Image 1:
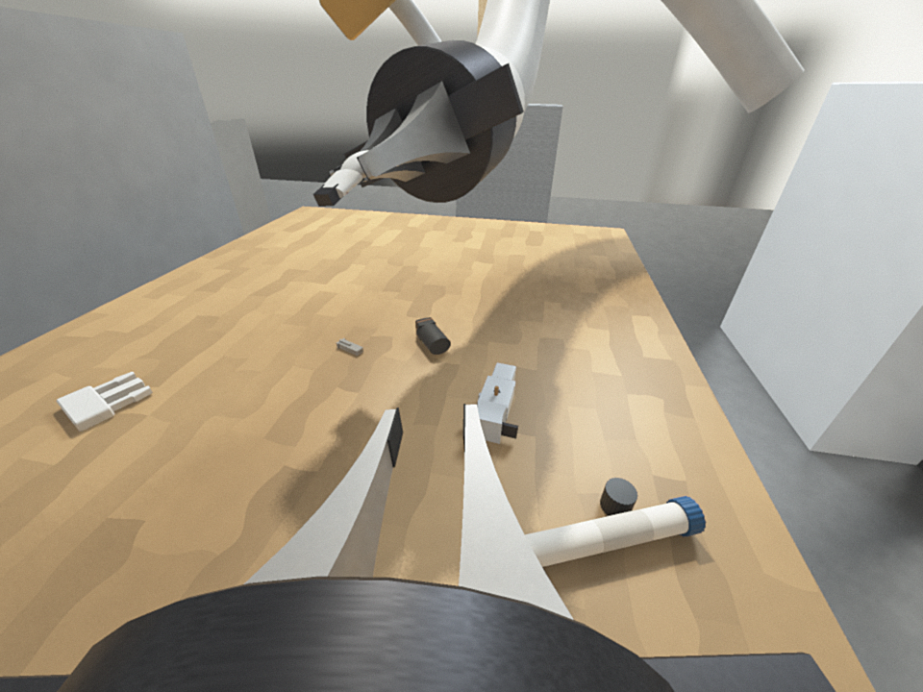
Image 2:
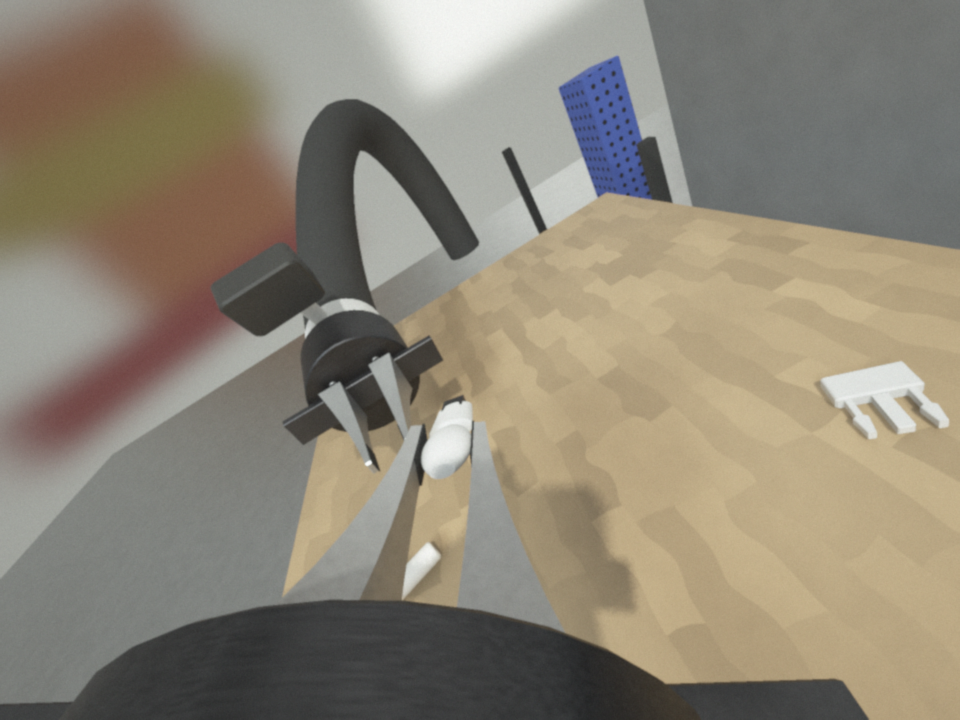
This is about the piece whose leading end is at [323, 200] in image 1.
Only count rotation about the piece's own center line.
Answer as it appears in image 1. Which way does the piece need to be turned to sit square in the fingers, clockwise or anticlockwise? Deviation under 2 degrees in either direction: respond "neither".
Anticlockwise

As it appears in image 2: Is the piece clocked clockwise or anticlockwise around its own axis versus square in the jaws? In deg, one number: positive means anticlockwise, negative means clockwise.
18

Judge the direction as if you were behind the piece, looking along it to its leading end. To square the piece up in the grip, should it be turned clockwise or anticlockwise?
Clockwise

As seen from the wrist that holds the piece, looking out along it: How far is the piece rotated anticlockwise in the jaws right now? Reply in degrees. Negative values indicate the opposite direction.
18
